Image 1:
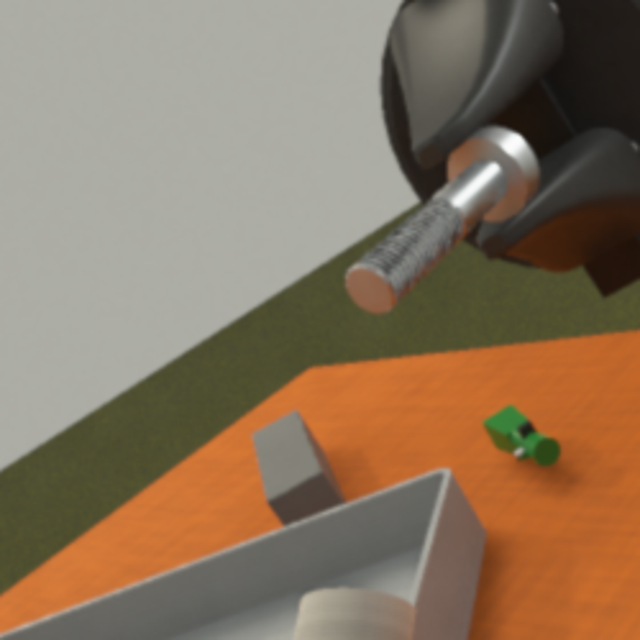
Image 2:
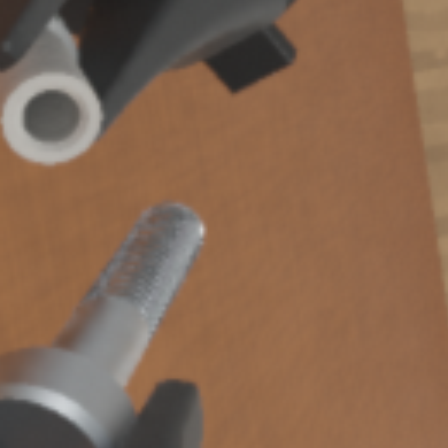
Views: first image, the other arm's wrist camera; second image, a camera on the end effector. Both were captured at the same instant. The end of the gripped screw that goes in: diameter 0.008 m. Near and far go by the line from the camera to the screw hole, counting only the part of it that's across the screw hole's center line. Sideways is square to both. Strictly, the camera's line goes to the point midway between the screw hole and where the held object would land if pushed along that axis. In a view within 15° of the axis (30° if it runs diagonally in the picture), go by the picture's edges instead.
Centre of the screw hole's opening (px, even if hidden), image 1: (359,606)
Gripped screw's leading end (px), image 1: (368,290)
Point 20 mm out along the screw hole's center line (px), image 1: (381,465)
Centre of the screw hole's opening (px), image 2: (52,118)
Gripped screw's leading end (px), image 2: (171,231)
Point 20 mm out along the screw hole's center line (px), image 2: (74,166)
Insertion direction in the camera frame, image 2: [-0.43, -0.30, 0.85]
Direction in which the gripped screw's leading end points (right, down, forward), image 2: [0.03, -0.30, 0.95]
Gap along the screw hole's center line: 45 mm
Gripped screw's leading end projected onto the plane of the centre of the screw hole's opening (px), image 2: (101,111)
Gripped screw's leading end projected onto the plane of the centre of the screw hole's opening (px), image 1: (312,591)
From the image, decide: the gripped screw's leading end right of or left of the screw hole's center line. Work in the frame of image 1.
Left
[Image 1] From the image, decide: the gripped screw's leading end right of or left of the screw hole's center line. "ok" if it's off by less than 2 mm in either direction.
Left
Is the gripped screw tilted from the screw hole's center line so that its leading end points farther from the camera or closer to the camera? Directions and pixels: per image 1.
Closer
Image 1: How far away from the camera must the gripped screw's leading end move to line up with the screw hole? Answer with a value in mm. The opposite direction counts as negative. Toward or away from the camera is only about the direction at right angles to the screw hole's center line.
4
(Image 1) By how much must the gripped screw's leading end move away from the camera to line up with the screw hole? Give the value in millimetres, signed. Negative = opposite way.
4
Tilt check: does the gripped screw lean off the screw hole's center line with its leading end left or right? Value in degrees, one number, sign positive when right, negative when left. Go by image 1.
-23
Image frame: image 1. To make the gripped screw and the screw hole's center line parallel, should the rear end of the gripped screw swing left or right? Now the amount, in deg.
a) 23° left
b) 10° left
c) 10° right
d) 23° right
a
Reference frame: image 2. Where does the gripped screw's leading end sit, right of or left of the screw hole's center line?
Right
